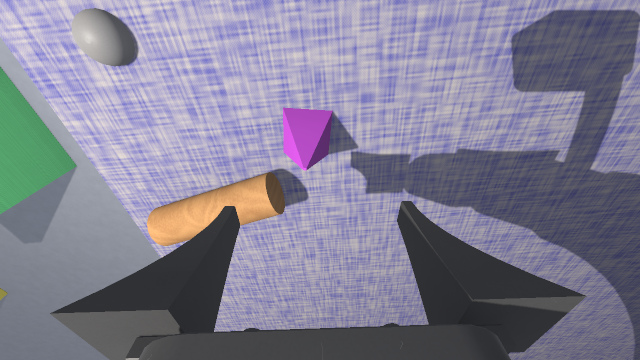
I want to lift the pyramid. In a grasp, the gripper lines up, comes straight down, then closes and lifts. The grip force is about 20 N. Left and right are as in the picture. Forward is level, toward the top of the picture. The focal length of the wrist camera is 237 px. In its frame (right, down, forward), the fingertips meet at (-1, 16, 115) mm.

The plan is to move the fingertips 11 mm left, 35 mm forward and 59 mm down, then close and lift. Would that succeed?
No.

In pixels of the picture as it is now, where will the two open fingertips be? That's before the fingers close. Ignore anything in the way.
(233, 105) and (362, 102)

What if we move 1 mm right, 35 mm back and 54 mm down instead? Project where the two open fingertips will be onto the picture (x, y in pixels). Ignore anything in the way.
(266, 201) and (370, 198)

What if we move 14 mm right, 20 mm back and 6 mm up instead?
(270, 252) and (423, 247)

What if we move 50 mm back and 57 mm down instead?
(268, 212) and (366, 209)

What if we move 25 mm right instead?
(289, 214) and (449, 209)

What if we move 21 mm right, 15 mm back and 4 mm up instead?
(283, 241) and (437, 237)

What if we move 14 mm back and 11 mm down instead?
(248, 221) and (388, 216)

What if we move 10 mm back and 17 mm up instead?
(231, 258) and (406, 253)

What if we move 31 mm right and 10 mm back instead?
(303, 229) and (456, 224)
